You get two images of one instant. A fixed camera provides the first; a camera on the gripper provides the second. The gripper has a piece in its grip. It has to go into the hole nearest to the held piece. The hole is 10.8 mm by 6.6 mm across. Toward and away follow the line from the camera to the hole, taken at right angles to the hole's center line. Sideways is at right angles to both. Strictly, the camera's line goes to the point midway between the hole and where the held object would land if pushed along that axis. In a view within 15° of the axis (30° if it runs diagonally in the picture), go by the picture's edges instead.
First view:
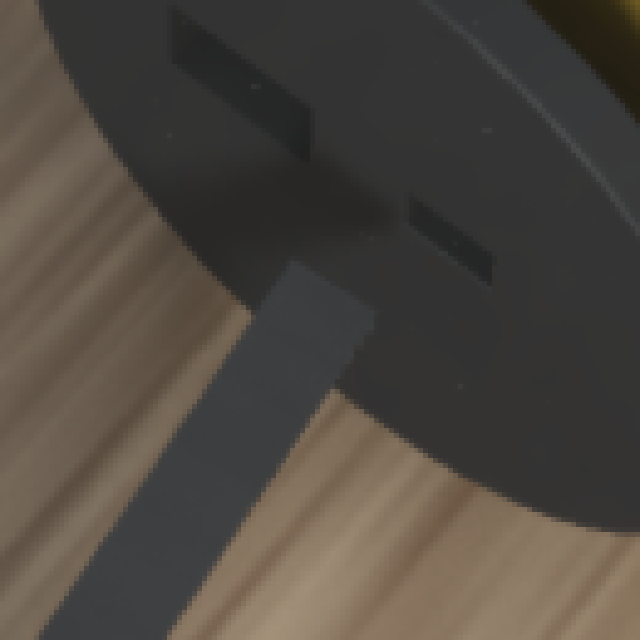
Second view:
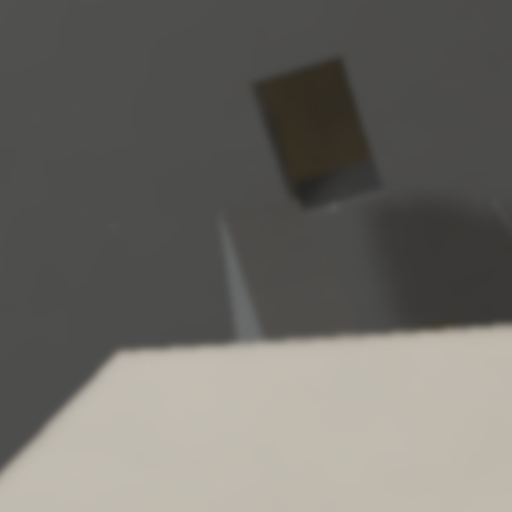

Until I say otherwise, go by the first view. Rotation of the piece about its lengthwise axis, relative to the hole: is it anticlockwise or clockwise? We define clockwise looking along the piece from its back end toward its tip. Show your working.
Across its tip, its midline runs from (290, 266) to (375, 320)
Matched to the hole, that would run from (290, 269) to (375, 317)
So it's rolled about 11° clockwise
Answer: clockwise

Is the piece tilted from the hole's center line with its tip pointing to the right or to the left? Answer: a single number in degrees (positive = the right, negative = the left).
-10

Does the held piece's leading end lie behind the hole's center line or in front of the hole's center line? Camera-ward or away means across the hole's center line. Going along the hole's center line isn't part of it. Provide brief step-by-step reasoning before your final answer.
The first view: tip at (332, 293), hole at (447, 240)
The second view: tip at (267, 271), hole at (319, 137)
Let g be the gap along the axis, d the offset away from the first view's camera, and s the offset to the right in the first view
s ≈ -4.4 mm
In the first view it looks 11.0 mm out along the axis: 0.92 g + 0.39 d = 11.0
In the second view it looks -4.3 mm across the axis (right is positive): 1.0 d + 0.09 s = -4.3
Solving: g = 13.6 mm, d = -3.9 mm
Answer: in front

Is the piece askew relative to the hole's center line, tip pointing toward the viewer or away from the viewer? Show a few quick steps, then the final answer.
If it were straight, the piece would be seen about 69° from end-on
It's seen about 74° from end-on
Its back end leans 74 - 69 = 5° away from the viewer, so its tip points toward the viewer
Answer: toward
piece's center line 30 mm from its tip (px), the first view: (156, 558)
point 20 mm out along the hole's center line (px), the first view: (311, 382)
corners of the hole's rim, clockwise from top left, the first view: (405, 191), (492, 256), (489, 289), (403, 224)
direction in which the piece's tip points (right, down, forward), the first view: [0.52, -0.78, 0.35]
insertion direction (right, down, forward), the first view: [0.63, -0.64, 0.43]
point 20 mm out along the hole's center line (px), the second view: (329, 252)
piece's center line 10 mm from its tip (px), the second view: (283, 312)
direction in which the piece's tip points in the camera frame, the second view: [-0.16, -0.18, 0.97]
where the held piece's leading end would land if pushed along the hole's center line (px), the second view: (265, 193)
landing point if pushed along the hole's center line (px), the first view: (425, 197)

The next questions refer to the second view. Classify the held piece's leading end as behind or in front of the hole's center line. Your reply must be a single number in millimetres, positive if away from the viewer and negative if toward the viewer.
4.2

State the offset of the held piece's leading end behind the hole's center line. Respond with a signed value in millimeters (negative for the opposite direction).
4.2
